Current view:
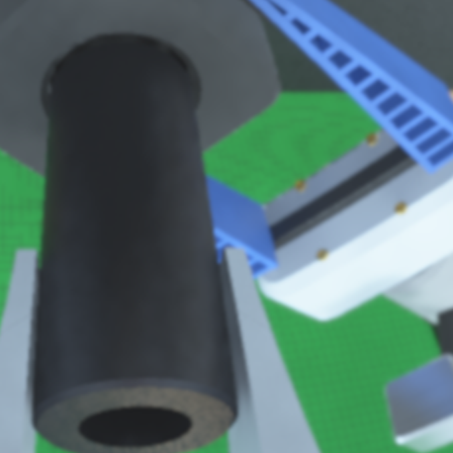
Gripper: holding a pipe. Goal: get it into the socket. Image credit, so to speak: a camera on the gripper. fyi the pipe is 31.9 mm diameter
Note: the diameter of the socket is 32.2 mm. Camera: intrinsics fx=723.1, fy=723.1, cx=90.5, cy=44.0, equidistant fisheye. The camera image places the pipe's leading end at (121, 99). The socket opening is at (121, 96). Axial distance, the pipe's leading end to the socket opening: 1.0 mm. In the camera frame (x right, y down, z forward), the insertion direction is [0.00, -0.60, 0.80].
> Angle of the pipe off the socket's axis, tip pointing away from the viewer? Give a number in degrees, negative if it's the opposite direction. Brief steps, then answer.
If it were straight, the pipe would be seen about 42° from end-on
It's seen about 42° from end-on
Its tail end leans 42 - 42 = 0°
Answer: 0
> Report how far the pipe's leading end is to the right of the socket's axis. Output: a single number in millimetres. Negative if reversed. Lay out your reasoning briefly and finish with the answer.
Tip at (121, 99), socket at (121, 96)
Gap along the axis ≈ 1.0 mm
Pushed straight in, it lands at (121, 96)
Its miss has a component of 0.0 px to the right
Scale that way ≈ 4.47 px/mm
Offset = 0.0 / 4.47 = 0.0 mm
Answer: 0.0
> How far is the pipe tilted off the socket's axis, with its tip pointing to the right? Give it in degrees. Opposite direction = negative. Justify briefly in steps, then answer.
Tip at (121, 99)
50 mm back along its center line: (129, 288)
If it were straight, that would be at (129, 288)
The difference has a component of 0.0 px to the right
At about 5.76 px/mm, that's 0.0 / 5.76 = 0.0 mm
Its tail end leans asin(0.0 / 50) = 0° that way
Answer: 0
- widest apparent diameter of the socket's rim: 143 px
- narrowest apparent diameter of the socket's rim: 107 px
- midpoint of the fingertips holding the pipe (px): (129, 268)
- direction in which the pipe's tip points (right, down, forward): [0.00, -0.60, 0.80]
